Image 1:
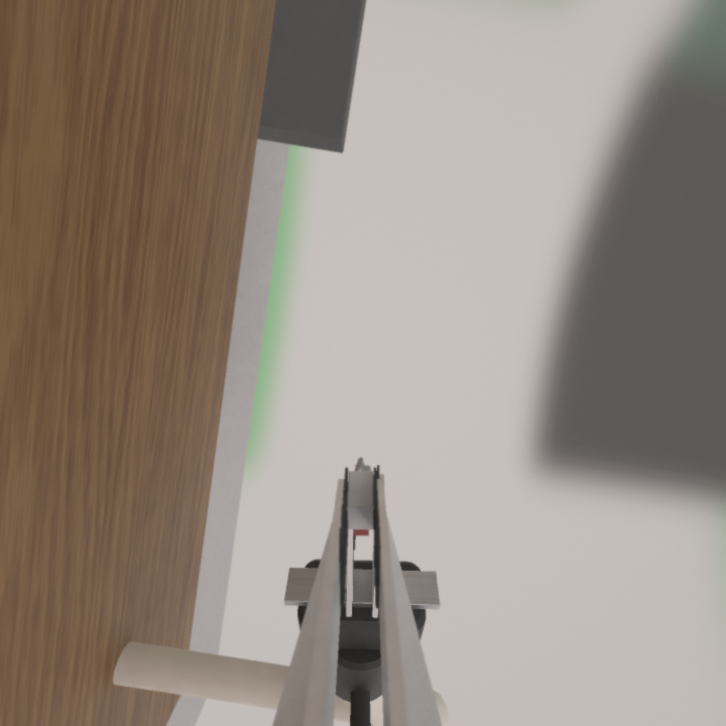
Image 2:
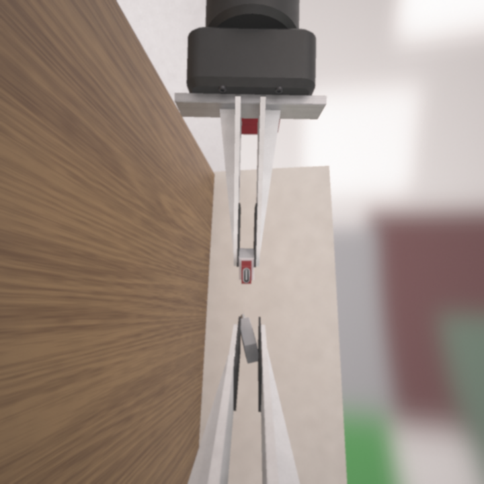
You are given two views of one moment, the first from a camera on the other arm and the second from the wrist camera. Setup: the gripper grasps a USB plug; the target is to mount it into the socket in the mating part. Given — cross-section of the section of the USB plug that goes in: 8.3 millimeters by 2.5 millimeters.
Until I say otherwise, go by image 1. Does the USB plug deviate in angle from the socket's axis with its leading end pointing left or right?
Left
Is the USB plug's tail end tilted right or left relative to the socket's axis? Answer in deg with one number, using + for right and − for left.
8
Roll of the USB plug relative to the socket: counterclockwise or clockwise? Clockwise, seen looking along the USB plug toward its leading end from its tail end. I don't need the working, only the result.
Counterclockwise
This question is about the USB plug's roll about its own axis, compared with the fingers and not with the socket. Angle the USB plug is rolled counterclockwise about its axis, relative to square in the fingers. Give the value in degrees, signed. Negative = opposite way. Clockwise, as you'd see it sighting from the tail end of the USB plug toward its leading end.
9
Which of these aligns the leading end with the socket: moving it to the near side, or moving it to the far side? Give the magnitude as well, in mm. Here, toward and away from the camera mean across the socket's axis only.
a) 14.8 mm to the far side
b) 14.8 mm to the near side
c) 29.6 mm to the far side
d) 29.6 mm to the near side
d
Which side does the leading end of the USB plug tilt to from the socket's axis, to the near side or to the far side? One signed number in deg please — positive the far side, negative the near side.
7
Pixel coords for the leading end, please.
(359, 463)
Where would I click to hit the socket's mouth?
(361, 522)
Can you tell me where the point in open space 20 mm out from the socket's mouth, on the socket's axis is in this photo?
(362, 545)
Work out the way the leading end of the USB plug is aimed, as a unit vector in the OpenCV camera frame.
[-0.15, -0.83, -0.54]
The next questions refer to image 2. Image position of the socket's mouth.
(246, 275)
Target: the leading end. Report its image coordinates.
(243, 319)
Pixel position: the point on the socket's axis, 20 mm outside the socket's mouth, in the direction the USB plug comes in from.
(246, 293)
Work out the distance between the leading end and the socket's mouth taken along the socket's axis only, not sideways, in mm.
2.2
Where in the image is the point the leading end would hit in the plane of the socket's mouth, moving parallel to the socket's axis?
(243, 317)
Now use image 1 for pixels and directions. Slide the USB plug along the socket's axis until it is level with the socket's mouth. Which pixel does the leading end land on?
(359, 460)
